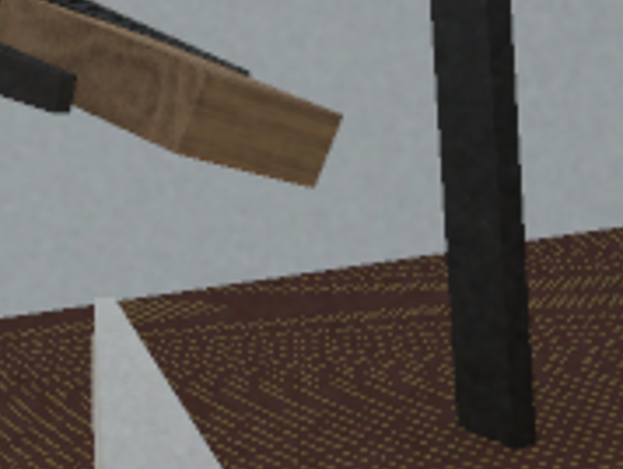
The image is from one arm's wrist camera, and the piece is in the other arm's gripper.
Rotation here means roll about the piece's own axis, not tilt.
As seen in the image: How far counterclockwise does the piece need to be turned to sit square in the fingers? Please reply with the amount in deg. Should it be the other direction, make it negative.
13

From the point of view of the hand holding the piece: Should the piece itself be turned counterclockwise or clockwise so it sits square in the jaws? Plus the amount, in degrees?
Clockwise, 13°

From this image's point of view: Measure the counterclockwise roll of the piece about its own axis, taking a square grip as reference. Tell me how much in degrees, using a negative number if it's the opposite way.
-13
